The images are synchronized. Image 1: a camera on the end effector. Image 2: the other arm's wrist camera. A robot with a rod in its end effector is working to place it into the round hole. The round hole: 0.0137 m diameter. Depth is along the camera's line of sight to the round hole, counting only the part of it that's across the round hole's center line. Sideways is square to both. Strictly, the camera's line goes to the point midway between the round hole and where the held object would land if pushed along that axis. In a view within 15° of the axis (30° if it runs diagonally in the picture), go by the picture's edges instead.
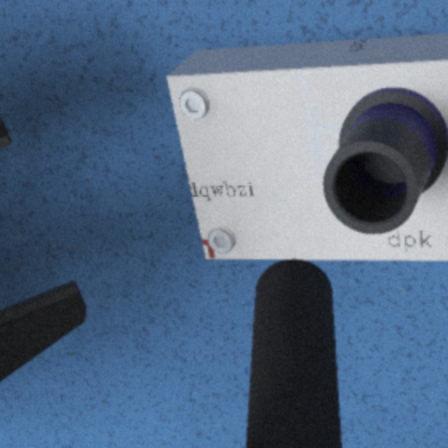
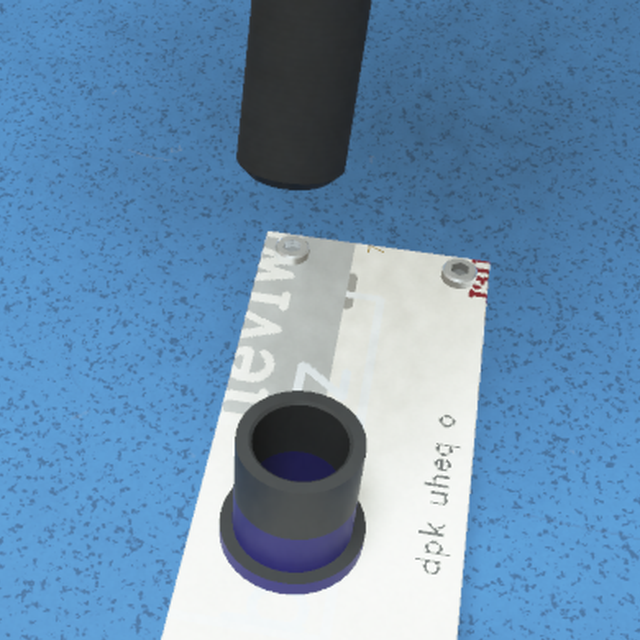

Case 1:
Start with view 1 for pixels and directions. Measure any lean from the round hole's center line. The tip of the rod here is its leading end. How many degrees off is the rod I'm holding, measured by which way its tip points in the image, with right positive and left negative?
-14.5°
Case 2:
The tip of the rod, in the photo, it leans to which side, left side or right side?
left
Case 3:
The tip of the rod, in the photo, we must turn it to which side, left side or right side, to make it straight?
right
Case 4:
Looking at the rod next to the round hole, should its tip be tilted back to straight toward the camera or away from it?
Its tip should be tilted back toward the camera.
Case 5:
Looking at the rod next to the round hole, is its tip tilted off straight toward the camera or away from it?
Its tip is tilted off away from the camera.
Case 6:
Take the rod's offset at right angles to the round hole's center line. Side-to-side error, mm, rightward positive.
-2.9 mm
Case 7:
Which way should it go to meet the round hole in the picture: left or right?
Right
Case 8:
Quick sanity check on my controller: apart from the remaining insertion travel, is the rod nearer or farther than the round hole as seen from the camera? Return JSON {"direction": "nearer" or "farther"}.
{"direction": "nearer"}
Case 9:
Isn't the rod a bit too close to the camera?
Yes
